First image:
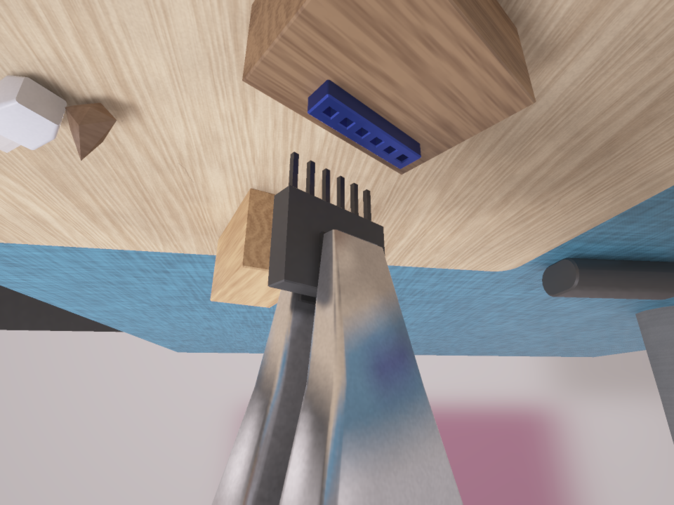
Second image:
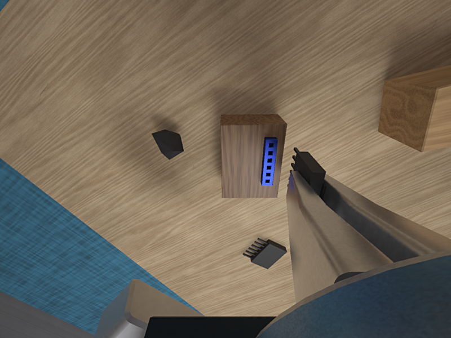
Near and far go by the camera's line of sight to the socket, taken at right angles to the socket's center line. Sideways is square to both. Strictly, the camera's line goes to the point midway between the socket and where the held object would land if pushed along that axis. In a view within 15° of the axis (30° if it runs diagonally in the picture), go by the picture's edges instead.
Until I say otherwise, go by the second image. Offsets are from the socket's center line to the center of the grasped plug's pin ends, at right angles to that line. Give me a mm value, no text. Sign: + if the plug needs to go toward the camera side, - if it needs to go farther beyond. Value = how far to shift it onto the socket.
7
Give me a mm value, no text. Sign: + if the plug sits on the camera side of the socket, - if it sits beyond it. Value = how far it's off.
-7
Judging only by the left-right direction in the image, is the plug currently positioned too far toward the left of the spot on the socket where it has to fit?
No
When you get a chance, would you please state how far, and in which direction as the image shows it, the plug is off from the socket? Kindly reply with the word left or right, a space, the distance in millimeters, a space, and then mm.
right 11 mm
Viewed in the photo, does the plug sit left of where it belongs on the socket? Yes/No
No
